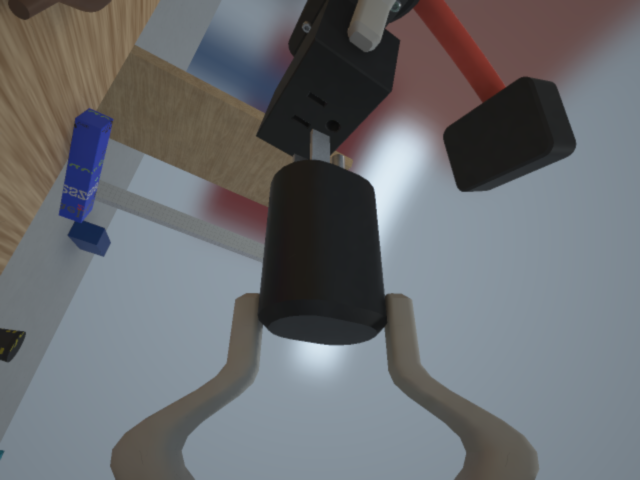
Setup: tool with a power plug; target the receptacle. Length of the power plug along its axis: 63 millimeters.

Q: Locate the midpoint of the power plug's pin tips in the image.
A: [323, 151]

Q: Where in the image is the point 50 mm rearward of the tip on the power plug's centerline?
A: [323, 285]

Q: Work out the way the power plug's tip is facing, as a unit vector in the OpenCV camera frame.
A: [0.01, -0.85, 0.52]

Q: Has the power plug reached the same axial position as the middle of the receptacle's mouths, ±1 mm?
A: no

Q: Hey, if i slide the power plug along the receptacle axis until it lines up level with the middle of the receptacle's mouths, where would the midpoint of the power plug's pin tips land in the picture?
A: [334, 112]

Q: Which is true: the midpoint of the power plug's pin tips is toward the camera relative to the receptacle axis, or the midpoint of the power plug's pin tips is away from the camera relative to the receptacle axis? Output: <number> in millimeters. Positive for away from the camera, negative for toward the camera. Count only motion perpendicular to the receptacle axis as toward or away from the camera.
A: -4.9

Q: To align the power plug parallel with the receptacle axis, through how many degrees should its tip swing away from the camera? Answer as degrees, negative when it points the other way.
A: -2.9

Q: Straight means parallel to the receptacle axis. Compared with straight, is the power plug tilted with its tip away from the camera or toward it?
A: It's tilted with its tip away from the camera.

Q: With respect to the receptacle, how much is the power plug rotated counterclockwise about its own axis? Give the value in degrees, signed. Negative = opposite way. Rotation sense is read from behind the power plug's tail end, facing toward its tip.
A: -0.3

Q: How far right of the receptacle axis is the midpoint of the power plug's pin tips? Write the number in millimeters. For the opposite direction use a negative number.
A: 4.6

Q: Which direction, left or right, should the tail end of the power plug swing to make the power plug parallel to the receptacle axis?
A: left

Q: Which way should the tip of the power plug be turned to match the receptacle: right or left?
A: Right
